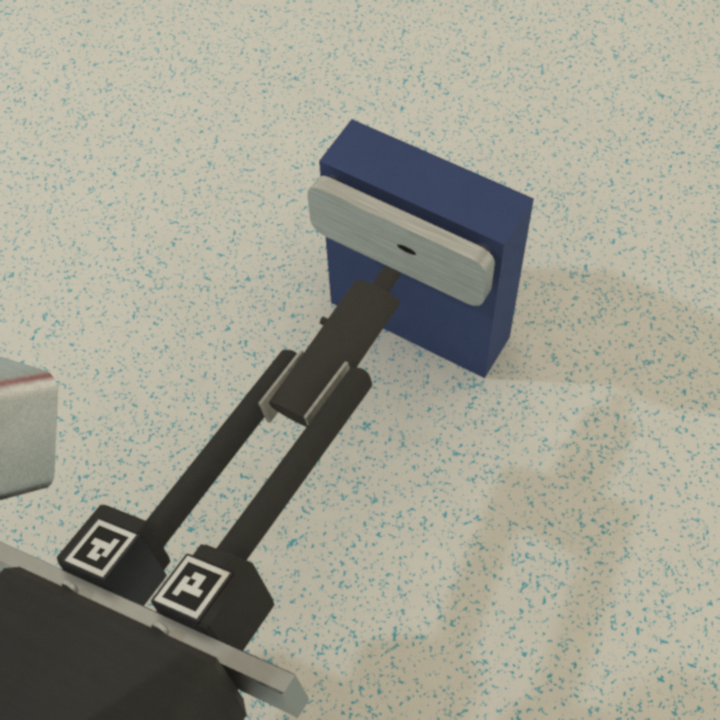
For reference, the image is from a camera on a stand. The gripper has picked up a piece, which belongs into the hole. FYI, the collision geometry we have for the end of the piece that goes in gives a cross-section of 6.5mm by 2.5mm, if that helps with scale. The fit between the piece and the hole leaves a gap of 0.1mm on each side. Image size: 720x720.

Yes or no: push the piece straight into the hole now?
Yes. It's lined up and straight, so push it straight in.
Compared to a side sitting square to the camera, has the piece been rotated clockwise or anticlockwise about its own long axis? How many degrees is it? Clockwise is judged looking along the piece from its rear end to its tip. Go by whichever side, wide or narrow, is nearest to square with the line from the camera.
anticlockwise, 19°
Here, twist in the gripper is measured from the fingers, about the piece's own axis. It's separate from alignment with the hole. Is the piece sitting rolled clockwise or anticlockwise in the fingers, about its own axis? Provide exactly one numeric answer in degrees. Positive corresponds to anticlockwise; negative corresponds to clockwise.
-20
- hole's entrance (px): (406, 249)
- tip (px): (392, 270)
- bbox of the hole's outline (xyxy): [398, 244, 415, 254]
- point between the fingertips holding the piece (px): (327, 365)
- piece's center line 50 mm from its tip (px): (313, 384)
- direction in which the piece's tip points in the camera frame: [0.51, -0.75, 0.42]
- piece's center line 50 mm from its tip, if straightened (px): (313, 384)
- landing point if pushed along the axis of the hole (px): (406, 249)
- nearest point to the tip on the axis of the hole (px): (392, 270)
